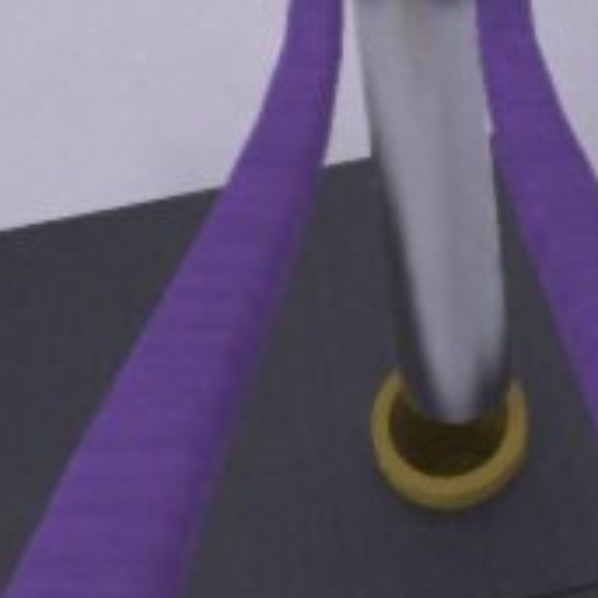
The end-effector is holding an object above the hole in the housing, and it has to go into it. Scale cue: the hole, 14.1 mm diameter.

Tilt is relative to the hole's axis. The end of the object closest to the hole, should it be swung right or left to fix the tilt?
It should be swung right.
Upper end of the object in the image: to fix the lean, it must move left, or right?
left
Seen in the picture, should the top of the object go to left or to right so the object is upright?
left
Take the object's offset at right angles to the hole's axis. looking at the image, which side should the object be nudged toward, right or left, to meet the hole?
left
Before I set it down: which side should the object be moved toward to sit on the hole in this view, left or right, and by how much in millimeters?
Left, 1.6 millimeters
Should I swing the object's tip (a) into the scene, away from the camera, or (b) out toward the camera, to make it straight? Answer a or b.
a
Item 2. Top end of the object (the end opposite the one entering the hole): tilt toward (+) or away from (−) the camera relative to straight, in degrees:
-15°
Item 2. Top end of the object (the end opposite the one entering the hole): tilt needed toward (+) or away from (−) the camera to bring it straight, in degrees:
15°
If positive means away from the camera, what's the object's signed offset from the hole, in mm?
+2.2 mm
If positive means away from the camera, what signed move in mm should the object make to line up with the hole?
-2.2 mm
